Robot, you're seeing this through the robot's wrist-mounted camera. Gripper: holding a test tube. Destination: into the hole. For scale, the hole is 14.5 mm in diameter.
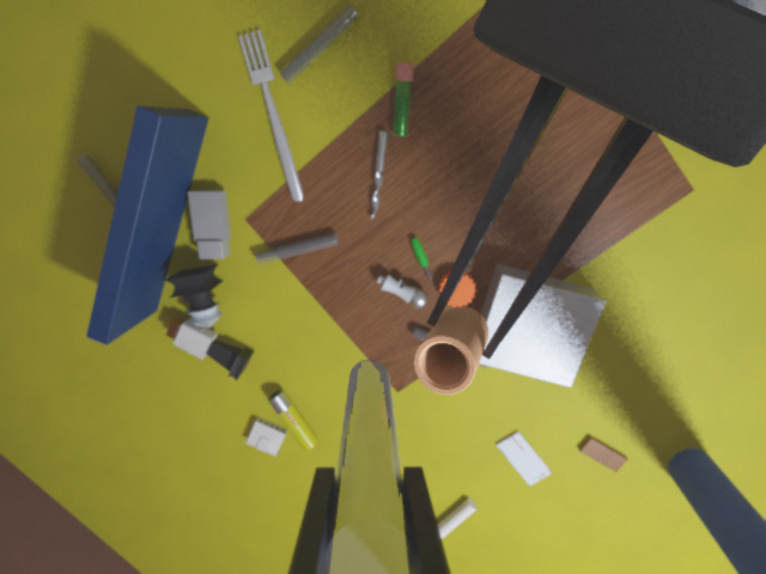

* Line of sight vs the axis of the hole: 24°
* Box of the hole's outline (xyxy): [421, 344, 466, 386]
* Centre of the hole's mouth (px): (443, 365)
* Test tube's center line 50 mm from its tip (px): (369, 463)
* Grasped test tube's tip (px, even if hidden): (369, 377)
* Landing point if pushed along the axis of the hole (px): (396, 347)
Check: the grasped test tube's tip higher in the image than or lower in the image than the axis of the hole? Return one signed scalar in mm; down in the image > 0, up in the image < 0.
-4.3
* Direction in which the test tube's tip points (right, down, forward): [-0.03, -0.13, 0.99]
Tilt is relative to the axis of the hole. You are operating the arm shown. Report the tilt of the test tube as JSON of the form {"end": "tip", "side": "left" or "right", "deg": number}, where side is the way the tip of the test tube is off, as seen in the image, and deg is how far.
{"end": "tip", "side": "left", "deg": 20}
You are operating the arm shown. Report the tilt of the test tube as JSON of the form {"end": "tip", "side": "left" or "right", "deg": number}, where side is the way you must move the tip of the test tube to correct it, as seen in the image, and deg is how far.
{"end": "tip", "side": "right", "deg": 20}
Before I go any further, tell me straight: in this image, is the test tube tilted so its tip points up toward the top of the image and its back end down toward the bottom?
No
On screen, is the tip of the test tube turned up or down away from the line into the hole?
down
